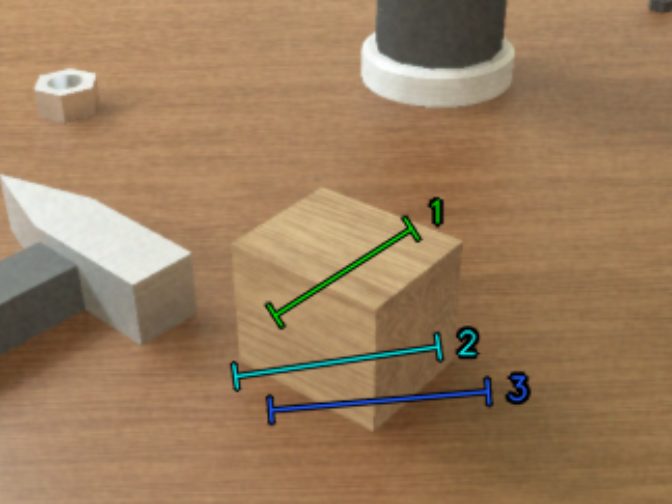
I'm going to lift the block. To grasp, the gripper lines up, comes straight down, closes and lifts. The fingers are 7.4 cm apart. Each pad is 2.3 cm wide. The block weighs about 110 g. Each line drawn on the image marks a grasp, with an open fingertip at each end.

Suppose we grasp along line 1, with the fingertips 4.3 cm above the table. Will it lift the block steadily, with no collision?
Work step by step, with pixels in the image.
Open fingertips: [275, 315] and [411, 228]
Way in: clear.
The fingers overlap it by 1.0 cm from their tips.
Width at the pads: 5.2 cm
Once gripped, the pads press on it head-on.
Weight: about 110 g
Center of mass: [346, 303], 0.2 cm horizontally from the middle of where it's gripped
The pads can hold that.
Answer: Yes.
